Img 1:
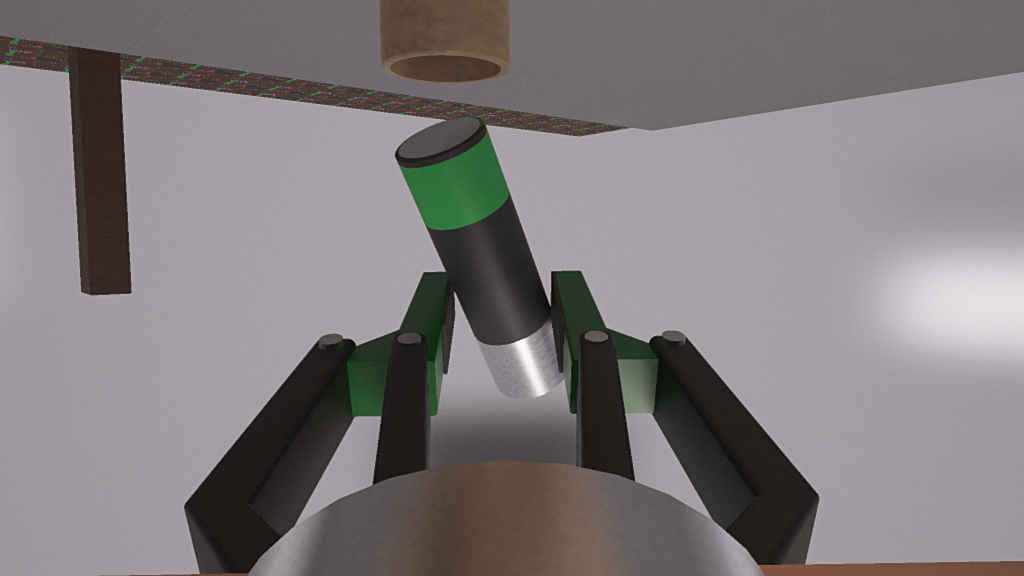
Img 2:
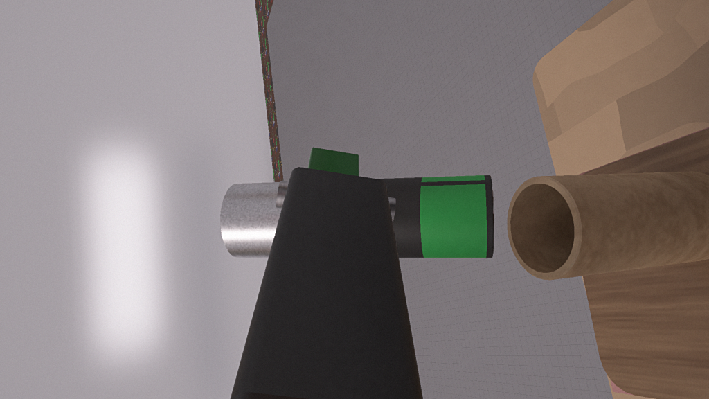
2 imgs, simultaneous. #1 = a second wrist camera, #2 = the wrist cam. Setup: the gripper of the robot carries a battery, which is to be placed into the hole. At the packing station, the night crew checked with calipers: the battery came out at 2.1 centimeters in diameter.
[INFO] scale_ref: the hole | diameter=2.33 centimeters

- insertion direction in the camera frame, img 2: [0.93, -0.05, 0.36]
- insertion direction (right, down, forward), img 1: [-0.01, -1.00, -0.08]
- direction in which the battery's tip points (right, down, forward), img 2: [0.98, -0.02, -0.22]
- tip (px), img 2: (492, 216)
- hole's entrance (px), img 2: (539, 228)

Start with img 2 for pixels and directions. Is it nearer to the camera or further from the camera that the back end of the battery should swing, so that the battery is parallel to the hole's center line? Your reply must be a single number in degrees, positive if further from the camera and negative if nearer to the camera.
-34

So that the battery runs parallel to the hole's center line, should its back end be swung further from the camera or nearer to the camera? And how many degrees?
nearer, 34°

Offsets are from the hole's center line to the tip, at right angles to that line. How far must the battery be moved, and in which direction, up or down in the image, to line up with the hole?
3.9 mm down

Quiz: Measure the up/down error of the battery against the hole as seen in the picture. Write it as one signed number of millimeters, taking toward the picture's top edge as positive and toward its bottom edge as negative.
+3.9 mm
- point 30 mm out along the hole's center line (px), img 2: (439, 235)
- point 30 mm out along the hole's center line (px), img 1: (448, 212)
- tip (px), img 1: (438, 137)
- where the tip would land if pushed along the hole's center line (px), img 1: (437, 73)
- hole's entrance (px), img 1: (446, 69)

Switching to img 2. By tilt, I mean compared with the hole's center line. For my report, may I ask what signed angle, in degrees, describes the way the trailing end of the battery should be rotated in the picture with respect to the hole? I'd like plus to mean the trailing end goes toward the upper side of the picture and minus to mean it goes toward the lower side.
-4°

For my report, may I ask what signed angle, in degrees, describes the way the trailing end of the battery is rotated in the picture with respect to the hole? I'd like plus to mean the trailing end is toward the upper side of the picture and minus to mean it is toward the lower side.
+4°
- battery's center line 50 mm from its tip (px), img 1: (510, 315)
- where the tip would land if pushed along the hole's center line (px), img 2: (534, 213)

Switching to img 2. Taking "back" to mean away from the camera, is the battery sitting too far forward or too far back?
too far back

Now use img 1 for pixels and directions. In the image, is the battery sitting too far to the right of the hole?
No

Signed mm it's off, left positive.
1.8 mm
